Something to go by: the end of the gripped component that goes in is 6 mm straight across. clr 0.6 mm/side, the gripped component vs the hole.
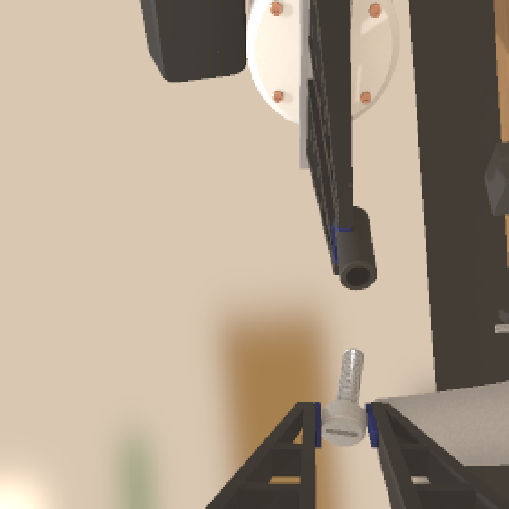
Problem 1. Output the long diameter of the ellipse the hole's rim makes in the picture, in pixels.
25
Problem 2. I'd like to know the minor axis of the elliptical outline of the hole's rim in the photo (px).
19
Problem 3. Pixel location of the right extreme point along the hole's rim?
(370, 275)
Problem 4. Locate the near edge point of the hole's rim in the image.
(357, 267)
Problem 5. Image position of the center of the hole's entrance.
(358, 276)
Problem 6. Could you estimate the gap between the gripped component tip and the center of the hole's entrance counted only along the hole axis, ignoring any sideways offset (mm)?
23.9
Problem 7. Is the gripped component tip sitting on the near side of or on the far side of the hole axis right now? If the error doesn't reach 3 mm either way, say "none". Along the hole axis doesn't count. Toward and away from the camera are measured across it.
far side
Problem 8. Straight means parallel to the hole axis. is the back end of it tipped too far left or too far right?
left
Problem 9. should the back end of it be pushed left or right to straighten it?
right
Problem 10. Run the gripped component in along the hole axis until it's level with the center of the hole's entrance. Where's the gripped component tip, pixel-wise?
(347, 295)
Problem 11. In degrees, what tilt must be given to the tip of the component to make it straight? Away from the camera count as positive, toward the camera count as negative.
-10°
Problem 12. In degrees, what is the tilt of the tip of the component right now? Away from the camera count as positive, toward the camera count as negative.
+10°
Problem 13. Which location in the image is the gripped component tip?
(353, 356)
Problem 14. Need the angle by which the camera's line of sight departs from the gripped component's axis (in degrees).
41
